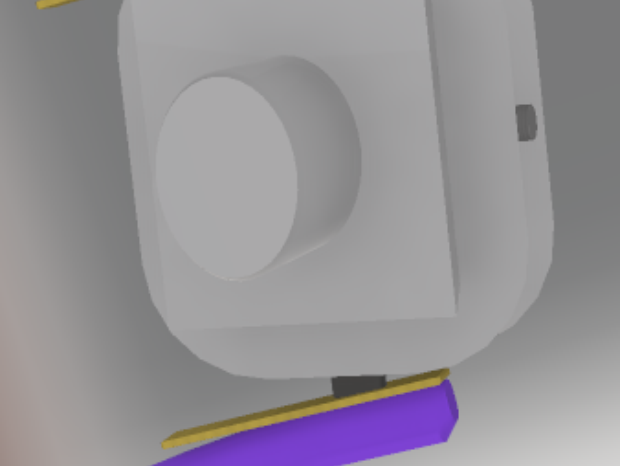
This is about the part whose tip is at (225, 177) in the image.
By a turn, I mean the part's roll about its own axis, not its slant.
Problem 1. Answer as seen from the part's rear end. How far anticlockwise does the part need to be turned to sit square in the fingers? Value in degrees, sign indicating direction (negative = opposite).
-10
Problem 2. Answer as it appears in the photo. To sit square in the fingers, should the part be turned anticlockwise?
Yes
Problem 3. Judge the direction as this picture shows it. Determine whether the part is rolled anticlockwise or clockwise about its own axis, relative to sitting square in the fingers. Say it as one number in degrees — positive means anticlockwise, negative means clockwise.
-10
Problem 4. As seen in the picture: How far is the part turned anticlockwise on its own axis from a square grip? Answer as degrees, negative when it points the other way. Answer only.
-10
